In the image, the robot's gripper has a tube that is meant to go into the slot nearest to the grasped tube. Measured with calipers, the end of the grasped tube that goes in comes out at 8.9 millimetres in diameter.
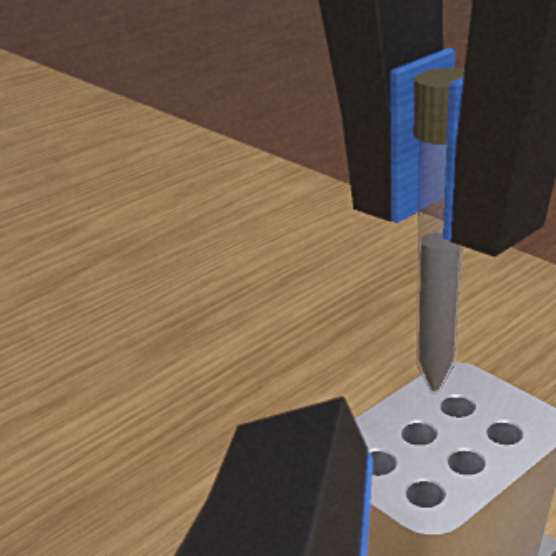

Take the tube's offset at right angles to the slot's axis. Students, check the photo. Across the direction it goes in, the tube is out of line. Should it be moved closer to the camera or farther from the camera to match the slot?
Farther
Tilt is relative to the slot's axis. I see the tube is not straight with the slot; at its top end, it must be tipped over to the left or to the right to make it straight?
It must be tipped to the right.
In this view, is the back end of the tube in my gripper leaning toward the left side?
Yes
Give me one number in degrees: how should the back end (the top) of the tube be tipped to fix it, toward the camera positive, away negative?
+2°
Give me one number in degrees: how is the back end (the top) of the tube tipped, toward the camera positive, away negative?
-2°
